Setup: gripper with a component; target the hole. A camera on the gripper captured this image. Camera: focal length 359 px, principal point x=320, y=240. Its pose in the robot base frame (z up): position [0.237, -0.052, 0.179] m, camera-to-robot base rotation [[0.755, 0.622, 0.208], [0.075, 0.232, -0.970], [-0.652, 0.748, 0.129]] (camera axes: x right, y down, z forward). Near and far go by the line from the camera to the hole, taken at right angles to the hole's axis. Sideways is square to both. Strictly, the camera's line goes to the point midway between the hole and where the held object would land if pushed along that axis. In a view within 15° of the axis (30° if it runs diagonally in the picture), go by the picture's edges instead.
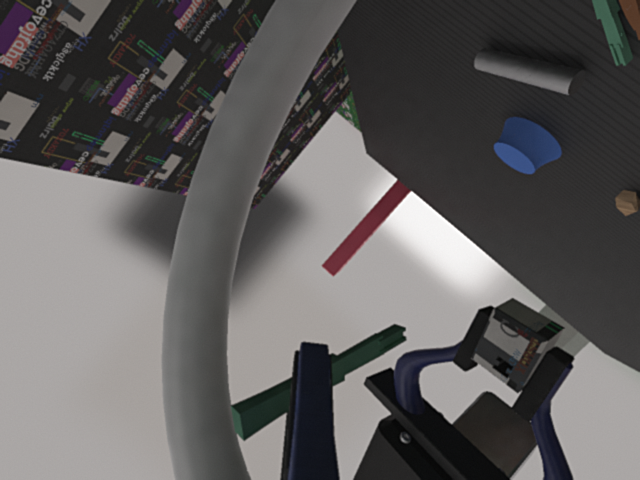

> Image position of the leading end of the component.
x=400, y=331
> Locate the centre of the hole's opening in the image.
x=502, y=367
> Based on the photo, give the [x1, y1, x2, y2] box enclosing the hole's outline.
[492, 356, 513, 378]
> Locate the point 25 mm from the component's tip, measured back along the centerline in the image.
x=358, y=355
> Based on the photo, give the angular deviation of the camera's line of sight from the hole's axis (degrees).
37.6
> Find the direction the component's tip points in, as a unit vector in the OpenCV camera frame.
[0.77, -0.19, 0.61]
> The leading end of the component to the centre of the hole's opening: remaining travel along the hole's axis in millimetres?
20.2 mm
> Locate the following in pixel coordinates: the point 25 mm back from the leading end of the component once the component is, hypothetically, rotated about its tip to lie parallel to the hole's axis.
x=356, y=353
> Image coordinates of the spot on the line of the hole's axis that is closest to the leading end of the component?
x=473, y=389
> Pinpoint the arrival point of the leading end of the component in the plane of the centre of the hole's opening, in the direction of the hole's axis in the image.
x=430, y=317
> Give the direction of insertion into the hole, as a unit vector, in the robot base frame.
[0.62, -0.55, -0.56]
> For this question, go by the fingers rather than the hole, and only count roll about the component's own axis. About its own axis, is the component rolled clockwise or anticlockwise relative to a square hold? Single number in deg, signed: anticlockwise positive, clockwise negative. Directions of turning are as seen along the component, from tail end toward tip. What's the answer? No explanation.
21.6
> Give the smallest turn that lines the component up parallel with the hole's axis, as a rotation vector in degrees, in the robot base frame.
[1, -1, 2]
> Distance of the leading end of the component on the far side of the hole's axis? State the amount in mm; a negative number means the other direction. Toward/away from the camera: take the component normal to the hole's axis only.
15.7
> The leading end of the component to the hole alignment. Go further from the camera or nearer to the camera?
nearer
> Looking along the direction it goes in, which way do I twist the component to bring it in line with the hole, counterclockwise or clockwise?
Twist it 21.6° clockwise.
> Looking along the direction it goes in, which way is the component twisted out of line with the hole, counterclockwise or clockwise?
It's twisted 21.6° counterclockwise out of line.
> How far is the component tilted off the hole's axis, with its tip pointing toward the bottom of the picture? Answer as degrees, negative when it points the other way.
-2.4
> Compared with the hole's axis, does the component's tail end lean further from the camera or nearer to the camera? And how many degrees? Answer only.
0.5° nearer
